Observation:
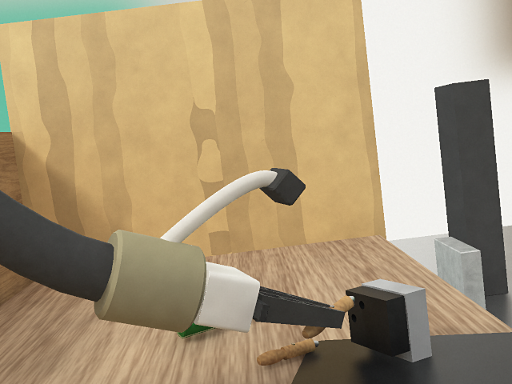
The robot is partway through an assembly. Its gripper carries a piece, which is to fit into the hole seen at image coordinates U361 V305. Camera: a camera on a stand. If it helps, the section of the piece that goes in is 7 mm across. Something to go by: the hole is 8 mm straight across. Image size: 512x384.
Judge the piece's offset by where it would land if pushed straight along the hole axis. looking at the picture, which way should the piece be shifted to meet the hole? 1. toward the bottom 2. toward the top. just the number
1
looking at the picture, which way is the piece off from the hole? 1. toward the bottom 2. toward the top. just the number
2
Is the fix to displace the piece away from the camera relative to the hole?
Yes
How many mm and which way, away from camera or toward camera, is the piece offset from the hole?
3 mm toward the camera.
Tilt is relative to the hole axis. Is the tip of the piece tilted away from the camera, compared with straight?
Yes
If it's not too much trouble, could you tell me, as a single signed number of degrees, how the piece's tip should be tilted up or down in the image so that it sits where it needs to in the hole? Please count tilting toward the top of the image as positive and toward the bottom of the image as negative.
-17°
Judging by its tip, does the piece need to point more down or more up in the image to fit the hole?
down
